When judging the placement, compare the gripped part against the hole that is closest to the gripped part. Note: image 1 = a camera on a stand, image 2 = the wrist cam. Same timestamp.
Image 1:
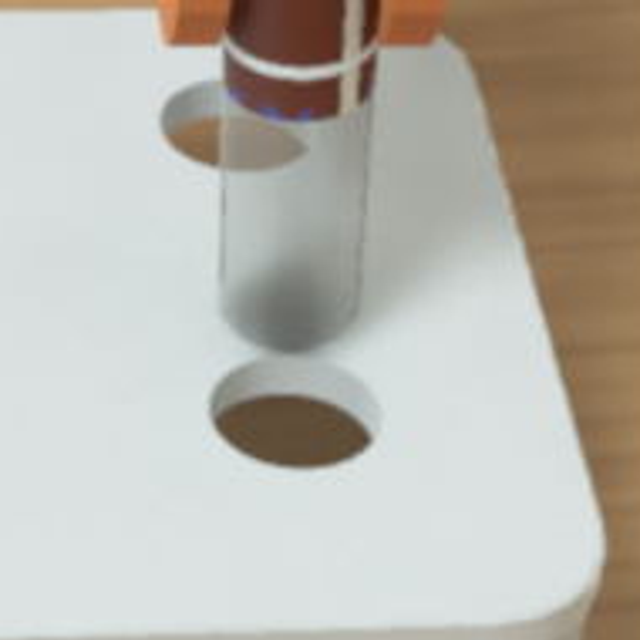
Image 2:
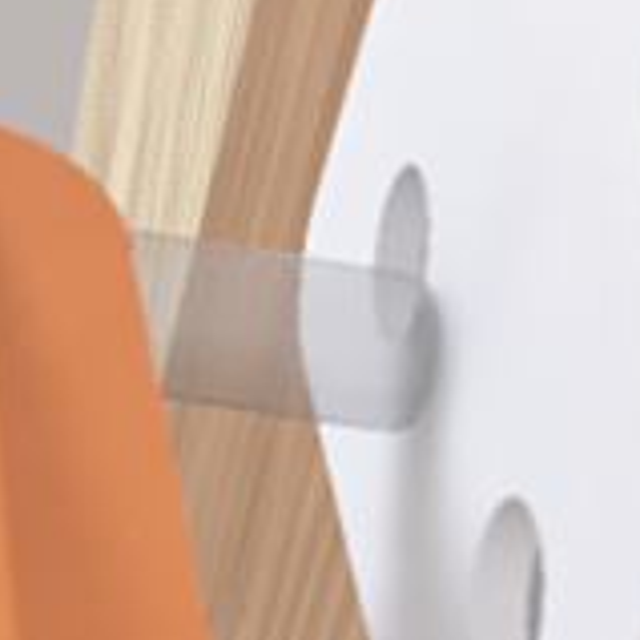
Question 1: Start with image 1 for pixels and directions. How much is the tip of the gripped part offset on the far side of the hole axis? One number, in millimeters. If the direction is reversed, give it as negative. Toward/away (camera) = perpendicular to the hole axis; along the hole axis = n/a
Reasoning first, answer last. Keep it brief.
Image 1: leading end at (288, 310), hole at (295, 411)
Image 2: leading end at (413, 355), hole at (400, 254)
Let g be the gap along the axis, d the offset away from image 1's camera, and s the offset to the right in image 1
s ≈ -1.4 mm
In image 1 it looks 7.5 mm out along the axis: 0.77 g + 0.64 d = 7.5
In image 2 it looks -1.6 mm out along the axis: 0.96 g - 0.2 d + 0.21 s = -1.6
Solving: g = 0.9 mm, d = 10.7 mm
Final answer: +10.7

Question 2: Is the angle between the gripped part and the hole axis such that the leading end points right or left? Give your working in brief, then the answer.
Leading end at (288, 310)
20 mm back along its center line: (298, 88)
If it were straight, that would be at (314, 88)
The difference has a component of 16.3 px left
At about 14.12 px/mm, that's 16.3 / 14.12 = 1.2 mm
Its rear end leans asin(1.2 / 20) = 3° that way, so its leading end points right
Final answer: right
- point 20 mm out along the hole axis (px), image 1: (323, 189)
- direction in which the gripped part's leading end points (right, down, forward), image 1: [0.03, 0.68, 0.74]
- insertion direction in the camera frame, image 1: [-0.03, 0.68, 0.74]
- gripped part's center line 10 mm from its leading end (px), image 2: (270, 333)
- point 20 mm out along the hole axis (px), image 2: (121, 222)
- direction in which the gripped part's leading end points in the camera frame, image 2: [0.98, 0.15, 0.15]
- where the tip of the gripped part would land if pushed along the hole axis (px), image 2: (425, 356)
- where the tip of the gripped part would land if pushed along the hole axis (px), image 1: (287, 319)

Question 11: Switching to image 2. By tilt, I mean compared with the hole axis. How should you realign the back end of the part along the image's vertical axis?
Tilt it down

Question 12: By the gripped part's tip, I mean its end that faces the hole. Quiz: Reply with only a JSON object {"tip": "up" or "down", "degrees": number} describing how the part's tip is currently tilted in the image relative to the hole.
{"tip": "down", "degrees": 3}
